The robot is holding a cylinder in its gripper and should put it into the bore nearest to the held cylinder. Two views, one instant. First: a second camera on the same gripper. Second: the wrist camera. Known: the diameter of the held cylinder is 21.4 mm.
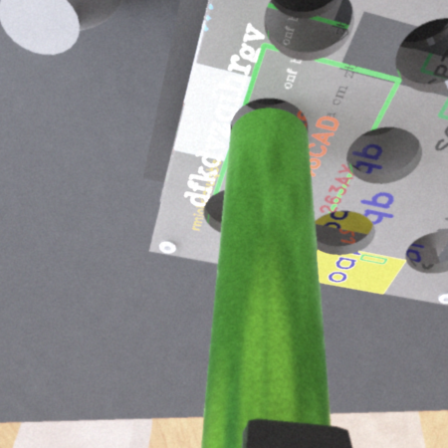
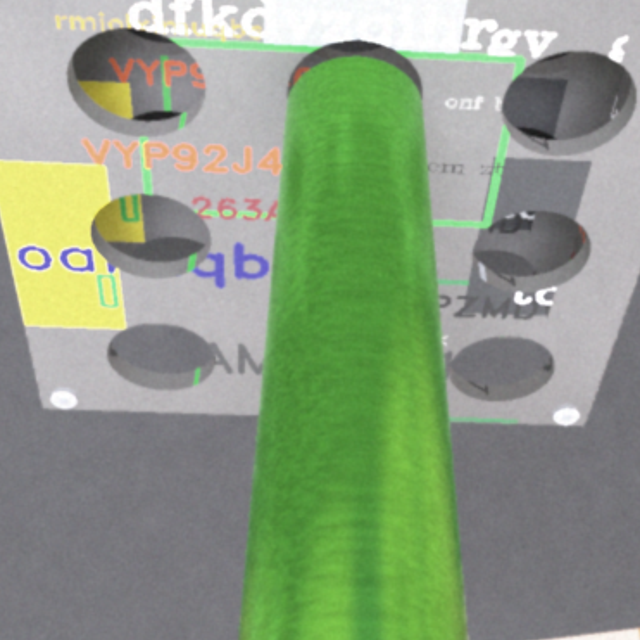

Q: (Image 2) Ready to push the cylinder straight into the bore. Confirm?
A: Yes. It's lined up and straight, so push it straight in.
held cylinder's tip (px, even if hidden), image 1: (269, 135)
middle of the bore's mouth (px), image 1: (269, 130)
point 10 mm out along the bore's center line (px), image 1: (268, 153)
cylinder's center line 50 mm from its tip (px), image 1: (268, 288)
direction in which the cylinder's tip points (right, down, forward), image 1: [-0.01, -0.62, 0.78]
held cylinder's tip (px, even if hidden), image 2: (354, 104)
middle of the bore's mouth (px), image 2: (354, 95)
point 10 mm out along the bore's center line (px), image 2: (355, 135)
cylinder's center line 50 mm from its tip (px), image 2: (353, 368)
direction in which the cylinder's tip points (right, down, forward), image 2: [0.00, -0.62, 0.79]
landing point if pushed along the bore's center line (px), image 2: (354, 95)
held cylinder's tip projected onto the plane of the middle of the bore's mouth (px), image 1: (269, 130)
